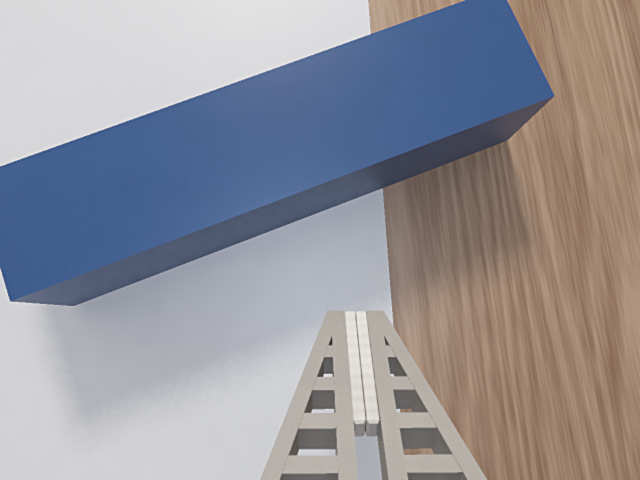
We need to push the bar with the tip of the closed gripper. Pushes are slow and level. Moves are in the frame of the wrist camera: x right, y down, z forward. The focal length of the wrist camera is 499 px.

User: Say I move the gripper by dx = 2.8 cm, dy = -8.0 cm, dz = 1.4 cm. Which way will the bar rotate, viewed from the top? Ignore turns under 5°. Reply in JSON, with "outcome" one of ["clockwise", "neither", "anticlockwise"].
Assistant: {"outcome": "anticlockwise"}

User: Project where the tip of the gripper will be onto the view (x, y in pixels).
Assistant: [454, 13]

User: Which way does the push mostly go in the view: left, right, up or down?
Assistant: up

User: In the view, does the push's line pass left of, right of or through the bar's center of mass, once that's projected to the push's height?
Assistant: Right of it

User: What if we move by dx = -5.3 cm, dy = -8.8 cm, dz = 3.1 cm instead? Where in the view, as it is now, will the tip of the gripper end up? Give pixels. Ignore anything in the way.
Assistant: [172, 14]

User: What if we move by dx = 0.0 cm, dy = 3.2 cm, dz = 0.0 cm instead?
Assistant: [354, 449]

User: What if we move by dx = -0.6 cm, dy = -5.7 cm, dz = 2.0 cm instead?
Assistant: [327, 102]
